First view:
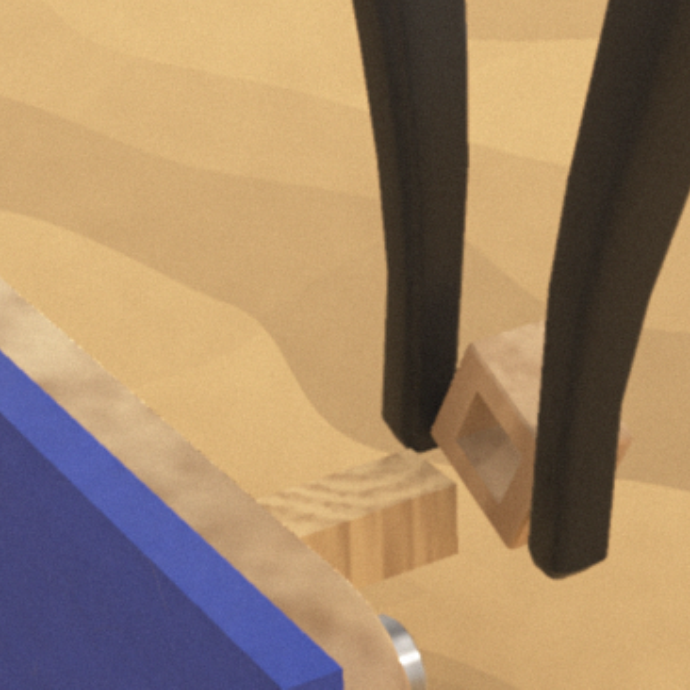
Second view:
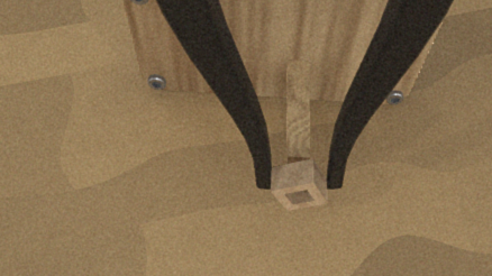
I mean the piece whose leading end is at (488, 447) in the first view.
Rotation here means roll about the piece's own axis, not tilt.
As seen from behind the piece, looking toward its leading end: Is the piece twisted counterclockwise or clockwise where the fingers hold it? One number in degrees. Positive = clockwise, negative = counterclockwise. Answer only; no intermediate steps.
-22

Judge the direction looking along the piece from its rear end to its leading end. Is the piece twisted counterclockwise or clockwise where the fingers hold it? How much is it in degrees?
counterclockwise, 22°

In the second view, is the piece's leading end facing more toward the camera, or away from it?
away

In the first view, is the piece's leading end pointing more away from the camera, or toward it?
toward

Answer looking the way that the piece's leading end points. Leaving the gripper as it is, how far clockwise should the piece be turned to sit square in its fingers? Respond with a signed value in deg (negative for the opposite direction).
+22

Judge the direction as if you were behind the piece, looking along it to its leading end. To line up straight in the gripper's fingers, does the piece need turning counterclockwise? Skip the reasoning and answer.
no
